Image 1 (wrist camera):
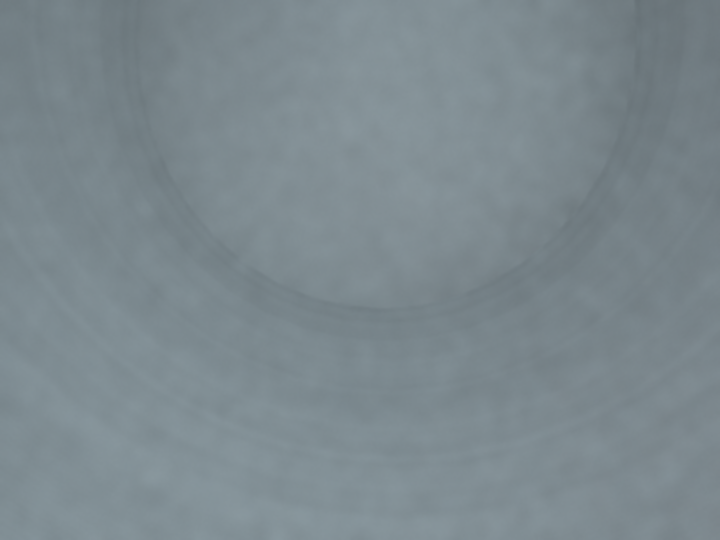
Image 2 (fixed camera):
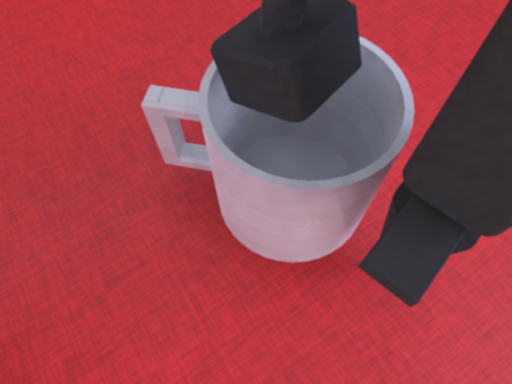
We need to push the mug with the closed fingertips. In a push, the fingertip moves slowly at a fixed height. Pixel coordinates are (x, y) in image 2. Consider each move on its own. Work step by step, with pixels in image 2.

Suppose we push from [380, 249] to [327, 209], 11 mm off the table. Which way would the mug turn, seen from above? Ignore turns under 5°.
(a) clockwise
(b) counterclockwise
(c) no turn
Center of mass: [283, 159]
Looking along the push, its line passes 3 mm right of the center of mass.
That leaves almost no lever to turn it.
Answer: c

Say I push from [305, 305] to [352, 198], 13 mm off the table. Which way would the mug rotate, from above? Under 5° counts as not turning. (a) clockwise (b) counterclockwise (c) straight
Center of mass: [283, 159]
Looking along the push, its line passes 39 mm right of the center of mass.
Pushing on the right turns it counterclockwise.
Answer: b

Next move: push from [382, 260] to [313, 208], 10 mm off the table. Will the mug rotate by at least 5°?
Center of mass: [283, 159]
Looking along the push, its line passes 1 mm left of the center of mass.
That leaves almost no lever to turn it.
Answer: No.
